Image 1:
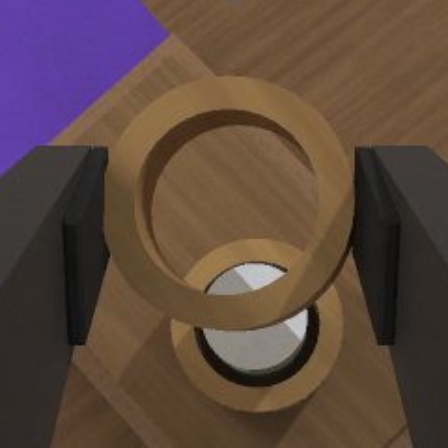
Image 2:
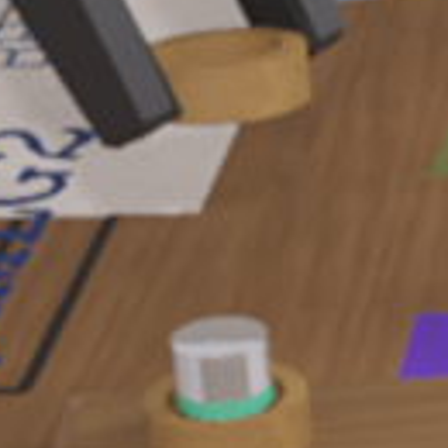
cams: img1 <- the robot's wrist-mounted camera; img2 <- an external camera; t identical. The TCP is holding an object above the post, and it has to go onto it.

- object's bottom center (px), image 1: (237, 210)
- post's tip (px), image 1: (254, 316)
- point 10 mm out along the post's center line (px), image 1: (251, 309)
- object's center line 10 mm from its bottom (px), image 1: (225, 201)
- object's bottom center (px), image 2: (224, 104)
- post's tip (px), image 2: (219, 336)
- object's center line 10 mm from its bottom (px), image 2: (219, 48)
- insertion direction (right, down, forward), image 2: [0.07, 0.91, 0.41]
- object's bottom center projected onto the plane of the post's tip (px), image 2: (250, 346)
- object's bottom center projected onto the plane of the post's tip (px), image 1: (251, 267)

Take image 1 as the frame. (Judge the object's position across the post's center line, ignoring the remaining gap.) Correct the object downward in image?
Yes

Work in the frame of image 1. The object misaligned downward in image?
No

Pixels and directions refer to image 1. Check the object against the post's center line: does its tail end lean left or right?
left

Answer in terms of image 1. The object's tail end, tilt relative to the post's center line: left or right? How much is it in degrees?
left, 5°

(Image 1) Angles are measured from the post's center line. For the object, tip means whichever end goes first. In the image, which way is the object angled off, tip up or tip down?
Tip up

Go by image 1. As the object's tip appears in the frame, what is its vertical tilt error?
Tip tilted up
